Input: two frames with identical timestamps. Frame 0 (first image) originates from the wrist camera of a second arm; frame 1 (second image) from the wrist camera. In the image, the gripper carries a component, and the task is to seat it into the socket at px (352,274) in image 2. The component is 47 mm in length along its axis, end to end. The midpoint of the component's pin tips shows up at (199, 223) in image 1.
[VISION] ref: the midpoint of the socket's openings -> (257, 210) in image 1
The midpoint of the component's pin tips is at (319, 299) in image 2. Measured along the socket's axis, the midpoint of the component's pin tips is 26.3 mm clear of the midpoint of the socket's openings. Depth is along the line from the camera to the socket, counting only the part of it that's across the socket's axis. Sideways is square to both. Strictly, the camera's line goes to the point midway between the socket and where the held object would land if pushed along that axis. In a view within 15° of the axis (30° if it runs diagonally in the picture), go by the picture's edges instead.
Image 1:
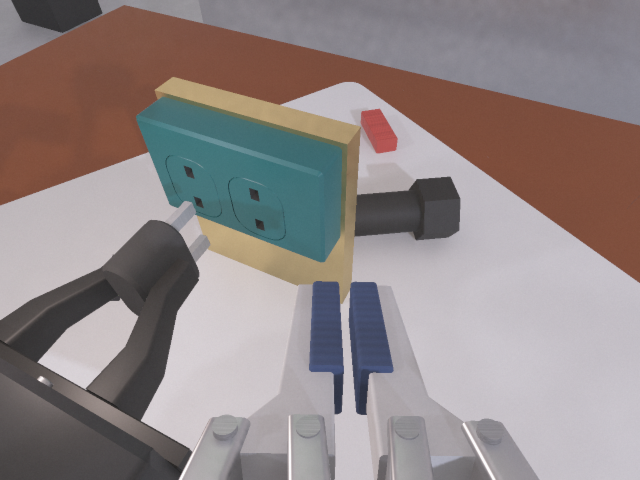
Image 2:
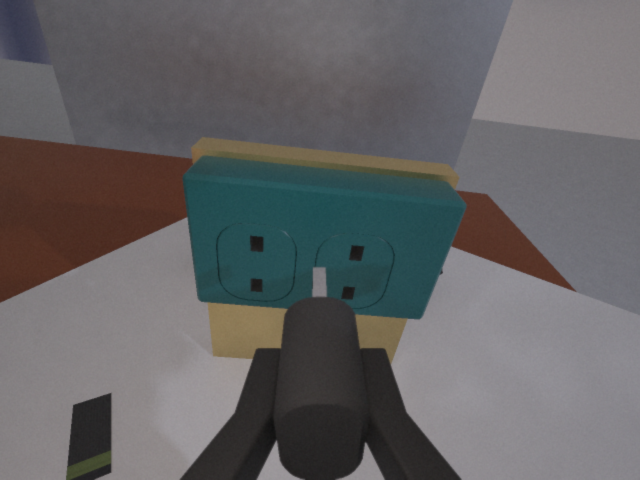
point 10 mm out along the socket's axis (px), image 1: (246, 223)
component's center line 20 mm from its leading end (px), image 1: (172, 252)
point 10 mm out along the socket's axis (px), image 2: (354, 289)
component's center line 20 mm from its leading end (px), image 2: (320, 346)
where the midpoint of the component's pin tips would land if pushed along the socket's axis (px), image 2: (319, 254)
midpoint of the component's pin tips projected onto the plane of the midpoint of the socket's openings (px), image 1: (230, 189)

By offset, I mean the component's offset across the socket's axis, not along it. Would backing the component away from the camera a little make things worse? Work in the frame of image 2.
No

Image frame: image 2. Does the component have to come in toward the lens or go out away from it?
out

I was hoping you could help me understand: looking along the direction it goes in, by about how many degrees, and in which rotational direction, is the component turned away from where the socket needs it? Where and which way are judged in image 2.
6° counterclockwise

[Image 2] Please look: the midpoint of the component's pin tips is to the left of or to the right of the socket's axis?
left

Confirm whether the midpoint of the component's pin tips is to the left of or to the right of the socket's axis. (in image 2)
left

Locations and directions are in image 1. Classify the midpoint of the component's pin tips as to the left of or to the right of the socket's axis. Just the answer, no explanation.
left

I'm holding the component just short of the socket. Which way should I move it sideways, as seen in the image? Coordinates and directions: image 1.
Right.
